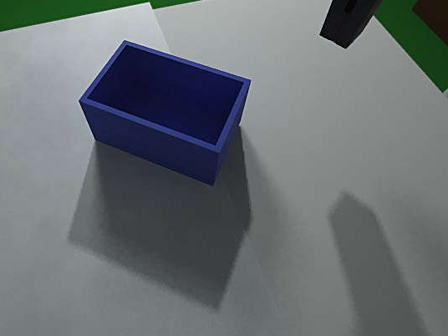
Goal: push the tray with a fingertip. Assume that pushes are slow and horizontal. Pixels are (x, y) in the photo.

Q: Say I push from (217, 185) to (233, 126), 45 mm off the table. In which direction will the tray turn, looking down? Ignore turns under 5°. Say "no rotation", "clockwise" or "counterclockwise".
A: counterclockwise
